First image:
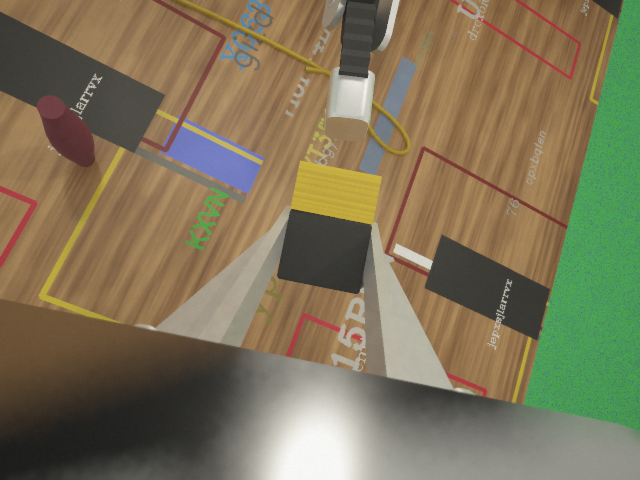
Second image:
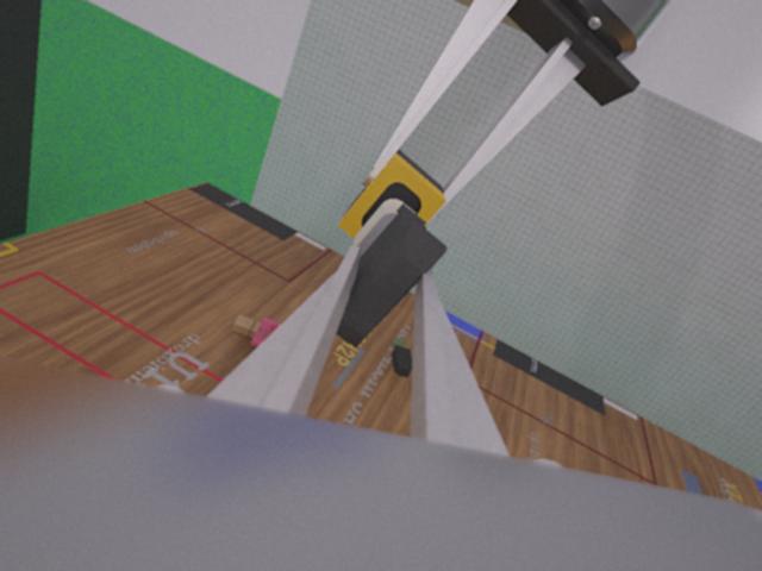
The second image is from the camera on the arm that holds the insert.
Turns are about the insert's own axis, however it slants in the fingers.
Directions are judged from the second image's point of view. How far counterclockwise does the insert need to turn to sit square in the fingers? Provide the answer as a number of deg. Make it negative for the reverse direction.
29
